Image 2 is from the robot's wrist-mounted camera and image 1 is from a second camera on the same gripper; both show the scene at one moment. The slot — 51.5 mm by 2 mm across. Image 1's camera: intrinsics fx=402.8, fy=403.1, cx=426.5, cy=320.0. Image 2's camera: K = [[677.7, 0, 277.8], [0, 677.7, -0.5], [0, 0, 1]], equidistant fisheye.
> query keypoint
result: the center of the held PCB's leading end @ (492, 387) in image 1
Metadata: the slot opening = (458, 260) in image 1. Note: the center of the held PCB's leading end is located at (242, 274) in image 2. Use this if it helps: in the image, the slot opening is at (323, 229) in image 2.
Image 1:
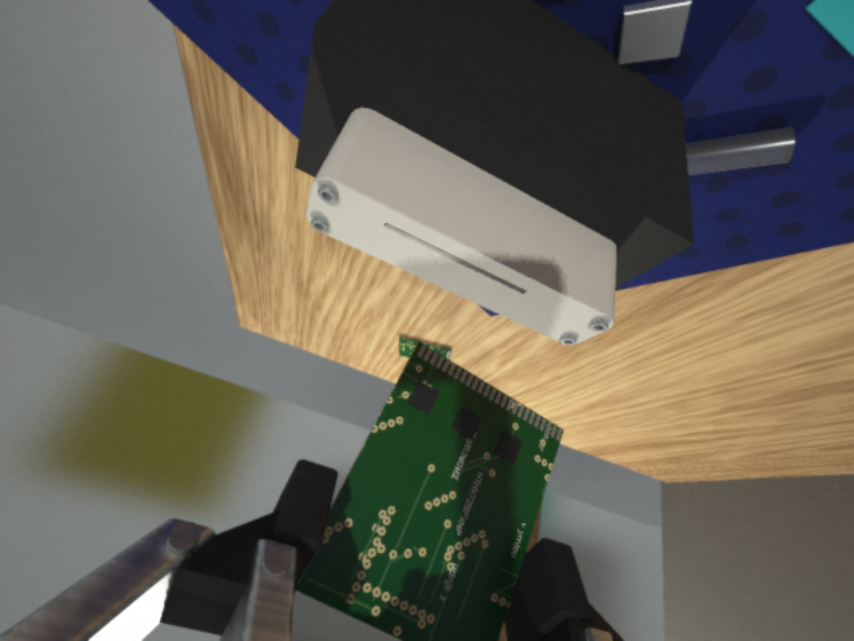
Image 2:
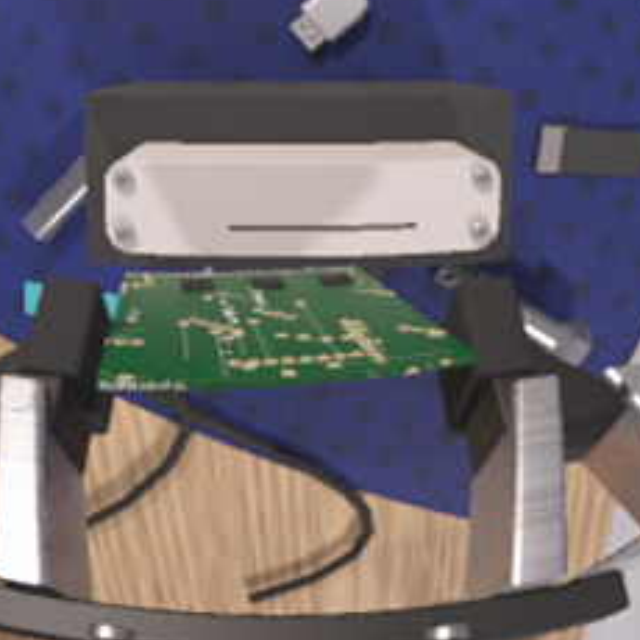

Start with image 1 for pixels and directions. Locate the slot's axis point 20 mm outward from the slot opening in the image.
(443, 312)
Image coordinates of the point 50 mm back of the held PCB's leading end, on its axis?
(417, 570)
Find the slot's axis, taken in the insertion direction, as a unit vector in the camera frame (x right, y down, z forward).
[0.25, -0.85, 0.47]
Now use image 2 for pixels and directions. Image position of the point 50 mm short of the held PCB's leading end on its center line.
(279, 348)
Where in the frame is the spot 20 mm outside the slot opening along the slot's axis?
(329, 250)
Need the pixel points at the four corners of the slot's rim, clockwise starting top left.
(229, 225), (416, 223), (415, 229), (229, 232)
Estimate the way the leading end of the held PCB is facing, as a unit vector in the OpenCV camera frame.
[-0.16, 0.17, 0.97]
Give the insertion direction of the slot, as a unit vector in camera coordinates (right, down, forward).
[0.00, 0.07, 1.00]
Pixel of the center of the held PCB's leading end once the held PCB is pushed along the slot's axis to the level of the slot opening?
(249, 231)
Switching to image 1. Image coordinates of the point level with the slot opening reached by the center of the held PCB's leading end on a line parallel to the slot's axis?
(511, 285)
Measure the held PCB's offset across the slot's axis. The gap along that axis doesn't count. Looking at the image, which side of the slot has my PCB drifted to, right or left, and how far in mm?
Right, 18.9 mm
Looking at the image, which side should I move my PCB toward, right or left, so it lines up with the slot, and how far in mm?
Left, 18.9 mm
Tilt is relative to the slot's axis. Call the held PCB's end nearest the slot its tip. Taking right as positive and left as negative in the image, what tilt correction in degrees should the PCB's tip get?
-11°
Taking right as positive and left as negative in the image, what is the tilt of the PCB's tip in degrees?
11°
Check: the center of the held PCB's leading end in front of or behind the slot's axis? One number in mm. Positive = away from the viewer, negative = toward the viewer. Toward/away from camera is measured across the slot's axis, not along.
7.1
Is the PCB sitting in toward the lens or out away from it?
out
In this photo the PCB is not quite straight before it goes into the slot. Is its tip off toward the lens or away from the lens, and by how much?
Toward the lens, 2°
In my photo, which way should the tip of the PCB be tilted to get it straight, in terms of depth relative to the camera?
Away from the camera
